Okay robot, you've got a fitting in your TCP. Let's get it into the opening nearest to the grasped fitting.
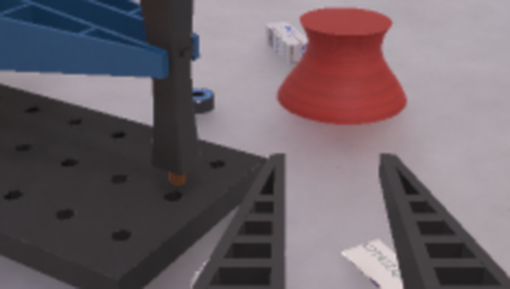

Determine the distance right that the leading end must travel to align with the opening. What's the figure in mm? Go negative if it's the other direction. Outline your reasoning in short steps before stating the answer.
Leading end at (178, 181), opening at (173, 196)
Gap along the axis ≈ 4.6 mm
Pushed straight in, it lands at (178, 191)
Its miss has a component of 6.2 px right
Scale that way ≈ 2.62 px/mm
Offset = 6.2 / 2.62 = 2.4 mm
Answer: -2.4

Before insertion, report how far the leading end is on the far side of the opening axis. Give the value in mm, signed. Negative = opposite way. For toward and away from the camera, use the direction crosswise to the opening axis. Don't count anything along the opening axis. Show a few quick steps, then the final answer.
Leading end at (178, 181), opening at (173, 196)
Gap along the axis ≈ 4.6 mm
Pushed straight in, it lands at (178, 191)
Its miss has a component of 3.9 px farther from the camera
Scale that way ≈ 1.35 px/mm
Offset = 3.9 / 1.35 = 2.9 mm
Answer: 2.9

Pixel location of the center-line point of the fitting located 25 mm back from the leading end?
(174, 124)

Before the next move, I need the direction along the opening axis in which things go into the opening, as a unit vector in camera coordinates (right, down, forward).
[-0.01, 0.88, 0.47]

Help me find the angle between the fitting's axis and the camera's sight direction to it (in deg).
57

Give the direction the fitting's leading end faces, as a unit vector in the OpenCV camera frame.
[-0.03, 0.86, 0.50]
